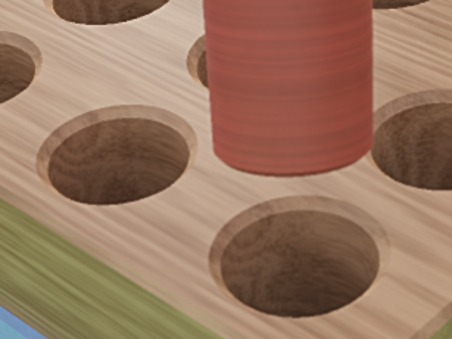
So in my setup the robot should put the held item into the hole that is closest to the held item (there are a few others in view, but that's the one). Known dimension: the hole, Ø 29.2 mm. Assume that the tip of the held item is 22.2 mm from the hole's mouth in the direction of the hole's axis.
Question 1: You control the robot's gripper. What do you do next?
Swing the held item's back end 17.6 deg to the near side, pivoting on its tip. Move the held item 1 mm to the near side. Then push it straight in.
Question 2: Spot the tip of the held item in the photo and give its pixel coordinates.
(293, 151)
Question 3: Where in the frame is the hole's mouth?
(299, 253)
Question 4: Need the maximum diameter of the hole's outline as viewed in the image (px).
160
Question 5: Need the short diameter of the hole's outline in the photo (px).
107
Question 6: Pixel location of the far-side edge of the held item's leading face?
(290, 128)
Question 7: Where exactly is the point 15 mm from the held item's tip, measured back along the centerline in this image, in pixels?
(289, 63)
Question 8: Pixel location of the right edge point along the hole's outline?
(379, 247)
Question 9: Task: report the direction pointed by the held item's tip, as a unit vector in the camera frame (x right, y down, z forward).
[0.06, 0.88, 0.48]
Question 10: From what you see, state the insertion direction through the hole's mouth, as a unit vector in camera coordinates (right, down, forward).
[0.09, 0.69, 0.72]
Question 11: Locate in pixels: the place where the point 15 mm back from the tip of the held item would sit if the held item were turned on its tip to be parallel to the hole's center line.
(288, 75)
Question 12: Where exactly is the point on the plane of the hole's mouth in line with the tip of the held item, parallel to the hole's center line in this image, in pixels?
(299, 249)
